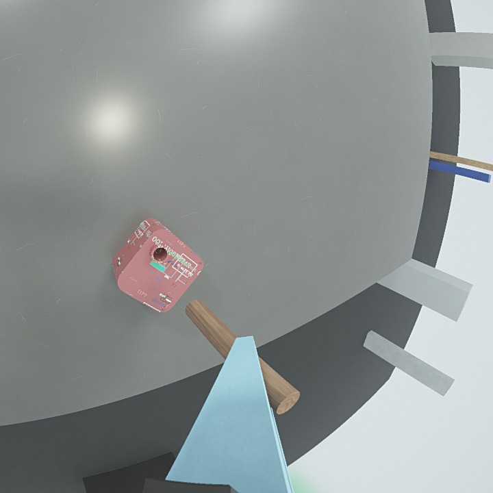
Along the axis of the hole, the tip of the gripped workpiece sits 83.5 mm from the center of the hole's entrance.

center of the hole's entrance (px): (160, 254)
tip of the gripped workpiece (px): (194, 308)
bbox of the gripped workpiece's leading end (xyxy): [185, 299, 203, 317]
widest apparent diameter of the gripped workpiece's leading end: 20 px
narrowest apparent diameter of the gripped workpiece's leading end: 16 px
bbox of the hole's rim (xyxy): [153, 247, 167, 261]
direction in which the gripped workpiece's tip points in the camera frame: [-0.59, -0.29, 0.76]
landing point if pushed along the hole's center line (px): (156, 258)
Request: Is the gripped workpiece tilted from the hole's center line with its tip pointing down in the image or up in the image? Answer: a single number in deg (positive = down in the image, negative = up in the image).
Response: +1
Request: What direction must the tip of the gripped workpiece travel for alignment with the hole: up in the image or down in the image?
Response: up
